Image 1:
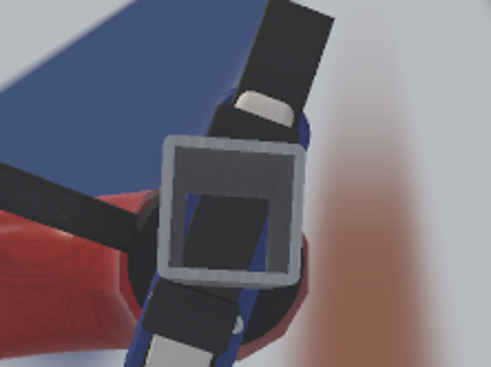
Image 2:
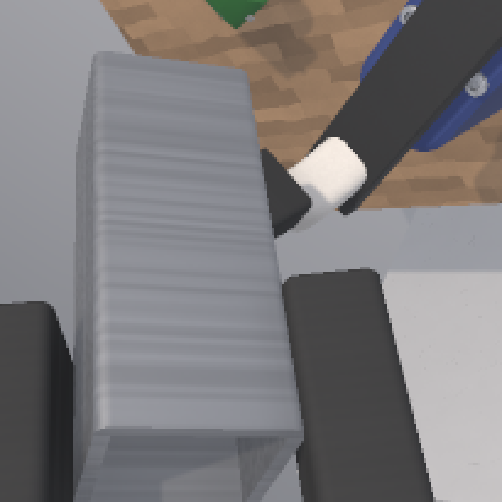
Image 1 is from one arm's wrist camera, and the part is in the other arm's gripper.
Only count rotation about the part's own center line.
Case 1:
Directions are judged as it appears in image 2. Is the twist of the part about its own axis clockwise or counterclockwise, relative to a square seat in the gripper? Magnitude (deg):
clockwise, 16 deg

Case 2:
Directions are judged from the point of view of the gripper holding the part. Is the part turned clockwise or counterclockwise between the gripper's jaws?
clockwise
